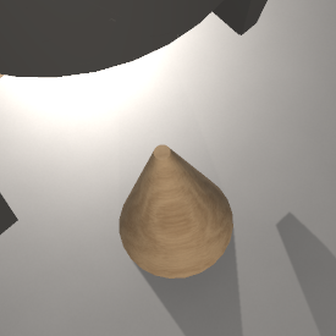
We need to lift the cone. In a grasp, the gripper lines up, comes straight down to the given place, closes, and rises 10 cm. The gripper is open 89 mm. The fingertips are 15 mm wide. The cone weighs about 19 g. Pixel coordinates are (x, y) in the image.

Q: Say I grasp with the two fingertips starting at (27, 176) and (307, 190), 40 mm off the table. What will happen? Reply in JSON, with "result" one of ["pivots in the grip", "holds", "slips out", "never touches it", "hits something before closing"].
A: {"result": "holds"}
